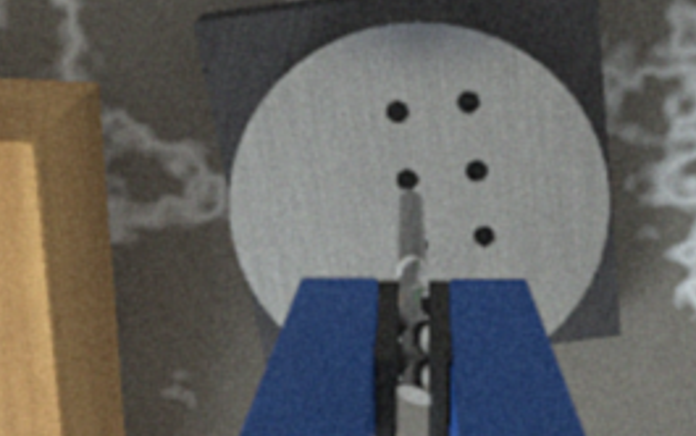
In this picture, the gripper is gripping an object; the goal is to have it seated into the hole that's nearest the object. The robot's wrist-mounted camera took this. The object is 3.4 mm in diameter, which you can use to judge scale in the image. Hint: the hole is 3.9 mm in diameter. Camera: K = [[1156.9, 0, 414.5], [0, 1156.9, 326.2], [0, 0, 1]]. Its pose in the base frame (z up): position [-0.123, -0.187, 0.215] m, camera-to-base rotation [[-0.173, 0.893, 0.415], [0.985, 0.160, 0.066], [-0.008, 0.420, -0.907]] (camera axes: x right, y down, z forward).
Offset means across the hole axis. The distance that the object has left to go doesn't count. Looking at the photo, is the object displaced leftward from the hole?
No
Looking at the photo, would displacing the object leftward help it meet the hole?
Yes
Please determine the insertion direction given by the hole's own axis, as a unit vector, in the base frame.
[0.00, 0.00, -1.00]
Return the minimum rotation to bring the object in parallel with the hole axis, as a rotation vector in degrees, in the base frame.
[1, 0, 0]
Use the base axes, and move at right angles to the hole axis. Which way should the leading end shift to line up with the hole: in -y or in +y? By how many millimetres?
-y, 3 mm
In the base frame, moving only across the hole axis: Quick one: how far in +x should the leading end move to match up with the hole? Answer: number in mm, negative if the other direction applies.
0
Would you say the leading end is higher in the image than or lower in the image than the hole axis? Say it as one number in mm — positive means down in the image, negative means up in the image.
1
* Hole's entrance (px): [397, 112]
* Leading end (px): [410, 202]
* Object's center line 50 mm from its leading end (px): [414, 376]
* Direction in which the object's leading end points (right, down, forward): [-0.01, -0.42, 0.91]
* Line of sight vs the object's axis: 19 degrees
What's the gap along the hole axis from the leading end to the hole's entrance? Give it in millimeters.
Can't tell exactly from nearly end-on: about 39 to 59 mm. A side view would help.
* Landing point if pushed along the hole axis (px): [413, 115]
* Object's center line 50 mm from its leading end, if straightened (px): [404, 377]
